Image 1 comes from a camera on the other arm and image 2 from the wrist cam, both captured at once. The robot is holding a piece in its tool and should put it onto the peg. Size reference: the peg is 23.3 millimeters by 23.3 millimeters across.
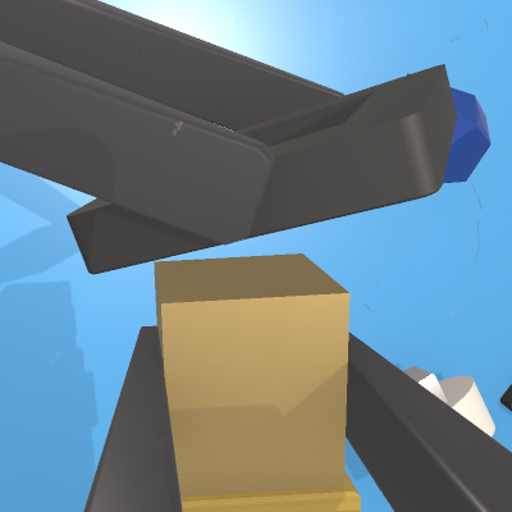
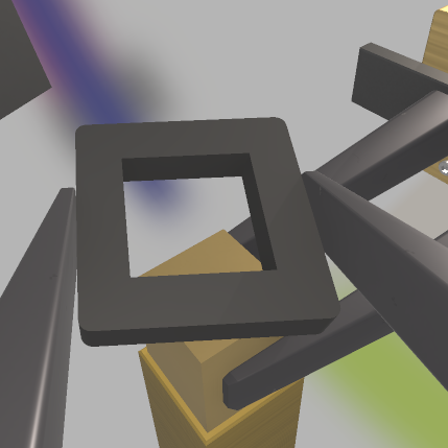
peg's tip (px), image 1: [240, 275]
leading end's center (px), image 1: [284, 191]
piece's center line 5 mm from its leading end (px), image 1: [273, 156]
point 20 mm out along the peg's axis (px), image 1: [238, 128]
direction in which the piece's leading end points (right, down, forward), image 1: [0.34, 0.91, 0.25]
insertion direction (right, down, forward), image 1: [0.05, 0.96, 0.27]
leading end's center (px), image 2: [189, 232]
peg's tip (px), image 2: [213, 288]
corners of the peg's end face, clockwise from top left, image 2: [133, 279], [223, 228], [301, 299], [201, 363]
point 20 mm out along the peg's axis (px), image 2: [209, 217]
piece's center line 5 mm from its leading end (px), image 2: [192, 218]
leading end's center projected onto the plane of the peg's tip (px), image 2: [192, 270]
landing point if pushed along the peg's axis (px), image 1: [284, 272]
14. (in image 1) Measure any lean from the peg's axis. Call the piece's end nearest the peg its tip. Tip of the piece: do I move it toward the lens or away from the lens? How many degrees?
Toward the lens, 3°
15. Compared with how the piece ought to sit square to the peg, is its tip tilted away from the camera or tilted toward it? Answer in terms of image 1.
Away from the camera
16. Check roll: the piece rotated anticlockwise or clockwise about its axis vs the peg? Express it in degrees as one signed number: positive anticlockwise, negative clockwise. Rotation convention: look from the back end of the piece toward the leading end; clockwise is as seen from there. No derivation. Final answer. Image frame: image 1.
-28
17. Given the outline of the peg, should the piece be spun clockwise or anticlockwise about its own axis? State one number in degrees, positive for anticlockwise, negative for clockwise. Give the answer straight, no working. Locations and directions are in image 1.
28
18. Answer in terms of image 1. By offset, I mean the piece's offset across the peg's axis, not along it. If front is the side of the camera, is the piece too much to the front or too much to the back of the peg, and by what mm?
Too much to the back, 1.6 mm.
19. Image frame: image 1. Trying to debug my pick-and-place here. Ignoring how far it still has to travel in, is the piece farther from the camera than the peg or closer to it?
Farther
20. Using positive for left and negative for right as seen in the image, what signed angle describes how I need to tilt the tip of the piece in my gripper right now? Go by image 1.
17°
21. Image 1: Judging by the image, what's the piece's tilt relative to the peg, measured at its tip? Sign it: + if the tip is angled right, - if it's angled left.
17°
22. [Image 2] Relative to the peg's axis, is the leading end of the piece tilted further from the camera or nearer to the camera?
further
